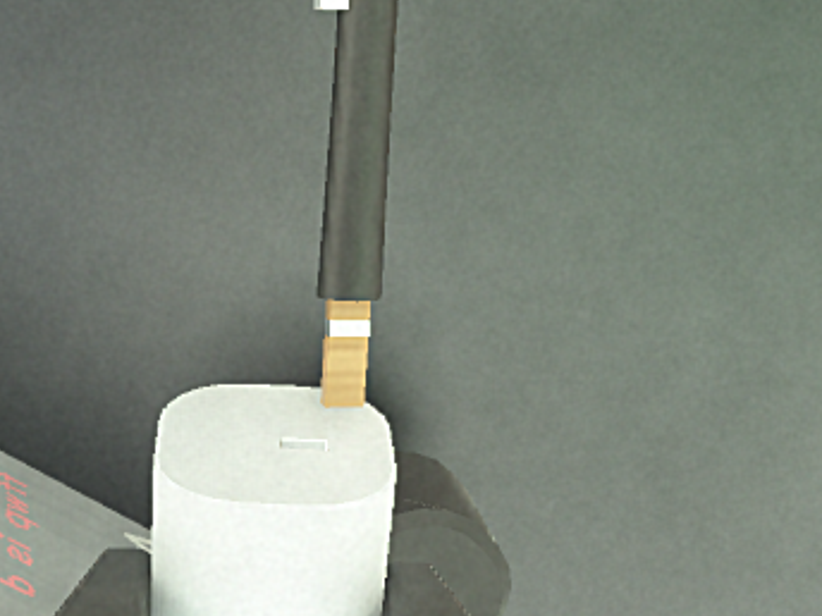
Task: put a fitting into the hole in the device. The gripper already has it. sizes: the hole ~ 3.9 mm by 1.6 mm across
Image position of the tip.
(341, 405)
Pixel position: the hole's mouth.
(303, 443)
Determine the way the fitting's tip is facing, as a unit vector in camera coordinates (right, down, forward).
[-0.04, 0.97, 0.25]
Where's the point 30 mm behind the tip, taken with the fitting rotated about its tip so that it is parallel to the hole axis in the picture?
(369, 75)
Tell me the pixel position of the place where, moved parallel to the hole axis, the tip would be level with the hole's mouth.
(341, 415)
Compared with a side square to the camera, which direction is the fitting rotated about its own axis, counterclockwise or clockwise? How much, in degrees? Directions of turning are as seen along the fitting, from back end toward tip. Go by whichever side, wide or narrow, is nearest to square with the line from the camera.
Hard to tell from this view: probably between 15° counterclockwise and 43° counterclockwise. I'd look again from closer, or from another side.
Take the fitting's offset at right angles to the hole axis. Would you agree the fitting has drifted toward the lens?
No
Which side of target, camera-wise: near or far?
Far.
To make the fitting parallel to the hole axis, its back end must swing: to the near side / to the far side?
near side
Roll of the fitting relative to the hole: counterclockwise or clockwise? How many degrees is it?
Hard to tell from this view: somewhere between 4° counterclockwise and 32° counterclockwise. I'd look again from closer, or from another side.
